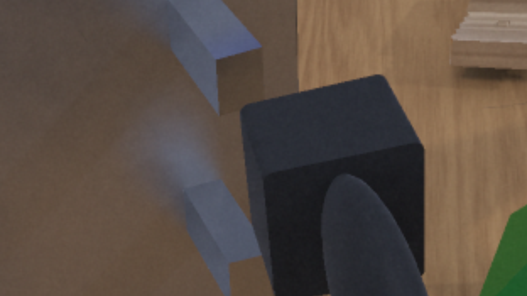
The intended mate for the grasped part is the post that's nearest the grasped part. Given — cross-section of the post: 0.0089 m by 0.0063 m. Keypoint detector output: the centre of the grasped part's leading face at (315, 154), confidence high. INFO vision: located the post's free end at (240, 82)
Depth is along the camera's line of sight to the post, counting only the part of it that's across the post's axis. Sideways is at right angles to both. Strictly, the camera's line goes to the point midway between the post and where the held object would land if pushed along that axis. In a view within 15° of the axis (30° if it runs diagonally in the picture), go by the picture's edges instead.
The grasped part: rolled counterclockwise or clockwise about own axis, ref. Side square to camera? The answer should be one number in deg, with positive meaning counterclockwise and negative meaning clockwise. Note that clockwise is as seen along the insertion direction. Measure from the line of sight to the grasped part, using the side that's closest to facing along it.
-14

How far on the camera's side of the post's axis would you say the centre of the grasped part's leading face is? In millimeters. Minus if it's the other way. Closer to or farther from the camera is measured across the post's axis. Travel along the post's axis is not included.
0.5

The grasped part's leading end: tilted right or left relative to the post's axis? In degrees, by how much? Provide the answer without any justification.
8 degrees right

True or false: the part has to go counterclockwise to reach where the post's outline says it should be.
False.

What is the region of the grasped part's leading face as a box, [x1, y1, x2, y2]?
[238, 70, 389, 229]

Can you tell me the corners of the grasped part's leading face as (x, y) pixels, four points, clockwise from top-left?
(238, 104), (385, 70), (389, 202), (251, 229)

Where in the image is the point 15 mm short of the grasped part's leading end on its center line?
(343, 222)

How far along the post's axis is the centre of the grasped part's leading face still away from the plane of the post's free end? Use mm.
24.1 mm

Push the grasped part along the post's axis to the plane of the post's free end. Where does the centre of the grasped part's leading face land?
(248, 72)

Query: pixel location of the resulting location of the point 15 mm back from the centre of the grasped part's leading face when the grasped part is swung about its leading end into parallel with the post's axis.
(366, 216)
